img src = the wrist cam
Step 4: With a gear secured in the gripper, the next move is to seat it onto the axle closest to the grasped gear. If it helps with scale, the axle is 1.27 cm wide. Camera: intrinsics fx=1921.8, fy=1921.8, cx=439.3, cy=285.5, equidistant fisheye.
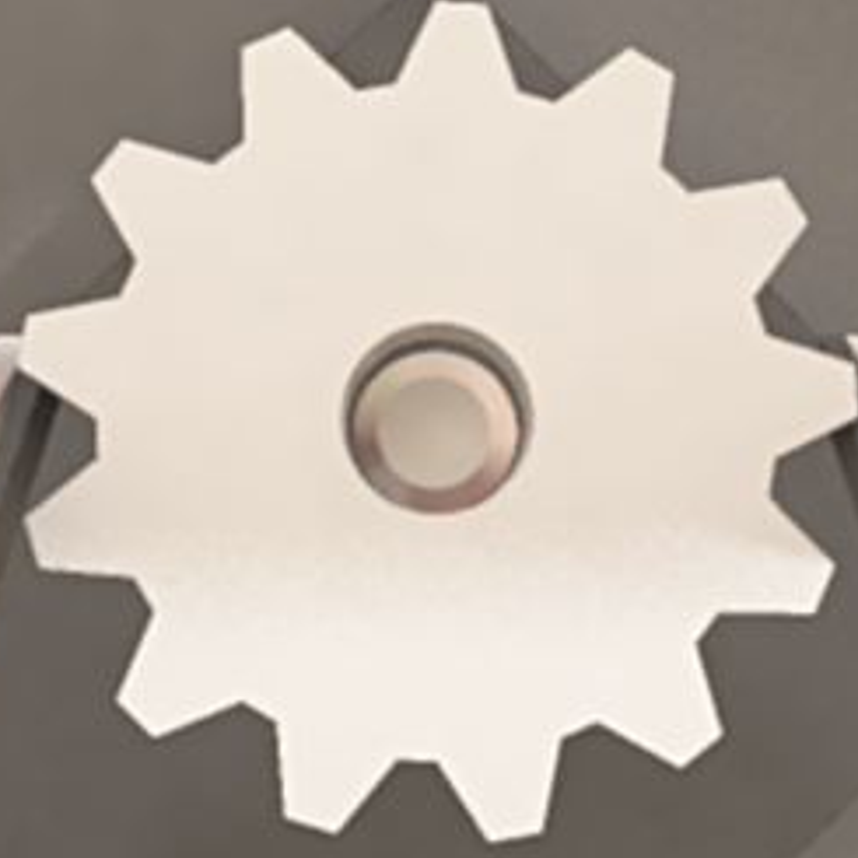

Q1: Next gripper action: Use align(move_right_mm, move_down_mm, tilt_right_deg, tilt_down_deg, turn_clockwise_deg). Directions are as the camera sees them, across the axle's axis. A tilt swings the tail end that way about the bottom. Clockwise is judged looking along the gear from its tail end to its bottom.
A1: align(-0.1, 0.0, 0, 0, 0)
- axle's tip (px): (434, 432)
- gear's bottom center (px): (435, 426)
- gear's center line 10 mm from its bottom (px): (436, 419)
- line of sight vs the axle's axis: 3 degrees
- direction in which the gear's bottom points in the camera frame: [-0.01, 0.12, 0.99]
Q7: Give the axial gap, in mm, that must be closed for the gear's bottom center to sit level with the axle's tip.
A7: Hard to tell when looking along the axis: roughly 0 to 11 mm. A look from the side would settle it.
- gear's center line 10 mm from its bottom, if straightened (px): (436, 419)
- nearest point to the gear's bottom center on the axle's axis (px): (434, 426)
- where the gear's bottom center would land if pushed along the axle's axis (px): (435, 432)
